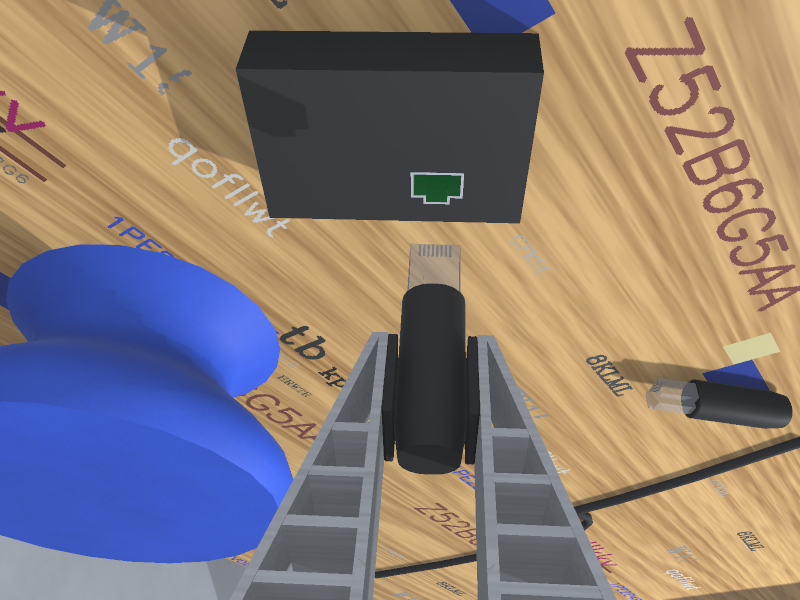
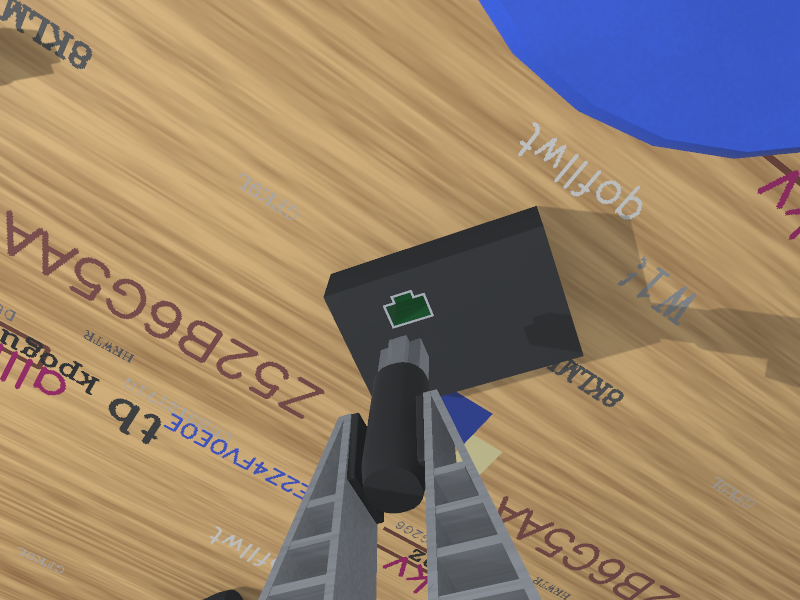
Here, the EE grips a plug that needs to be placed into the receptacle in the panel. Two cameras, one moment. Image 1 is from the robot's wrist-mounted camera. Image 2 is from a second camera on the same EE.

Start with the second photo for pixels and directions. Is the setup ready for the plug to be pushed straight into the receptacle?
Yes. It's lined up and straight, so push it straight in.
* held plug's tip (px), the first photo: [435, 253]
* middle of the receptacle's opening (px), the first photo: [437, 185]
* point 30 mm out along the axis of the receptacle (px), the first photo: [434, 273]
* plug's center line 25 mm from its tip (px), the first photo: [432, 339]
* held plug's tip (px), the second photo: [405, 353]
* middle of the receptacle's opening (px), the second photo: [408, 310]
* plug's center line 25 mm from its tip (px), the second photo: [400, 409]
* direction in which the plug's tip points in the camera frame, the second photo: [0.05, -0.47, 0.88]
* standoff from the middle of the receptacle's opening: 23.8 mm
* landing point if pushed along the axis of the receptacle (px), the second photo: [408, 311]
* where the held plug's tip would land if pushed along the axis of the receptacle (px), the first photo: [436, 185]
